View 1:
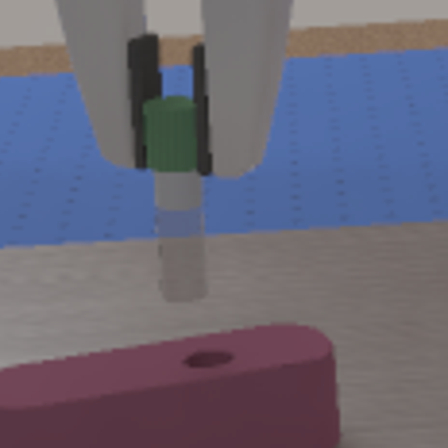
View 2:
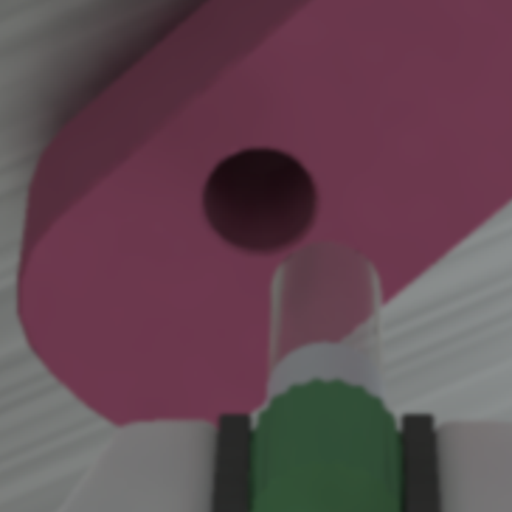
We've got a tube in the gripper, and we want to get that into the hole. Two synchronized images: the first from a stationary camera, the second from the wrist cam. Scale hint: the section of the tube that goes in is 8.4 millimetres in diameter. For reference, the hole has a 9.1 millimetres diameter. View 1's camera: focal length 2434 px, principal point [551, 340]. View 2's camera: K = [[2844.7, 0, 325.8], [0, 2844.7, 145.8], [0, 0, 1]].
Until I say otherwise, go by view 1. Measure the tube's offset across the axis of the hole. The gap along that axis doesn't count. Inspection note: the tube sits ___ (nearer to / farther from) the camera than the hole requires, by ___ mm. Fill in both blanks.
Farther from, 4.5 mm
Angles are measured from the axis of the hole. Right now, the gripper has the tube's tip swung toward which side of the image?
Left
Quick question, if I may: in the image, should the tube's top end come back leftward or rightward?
It should come back 2° leftward.
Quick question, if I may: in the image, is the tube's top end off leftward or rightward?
It is off 2° rightward.
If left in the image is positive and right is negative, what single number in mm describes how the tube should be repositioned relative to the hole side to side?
-3.0 mm
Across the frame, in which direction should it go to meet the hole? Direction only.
right
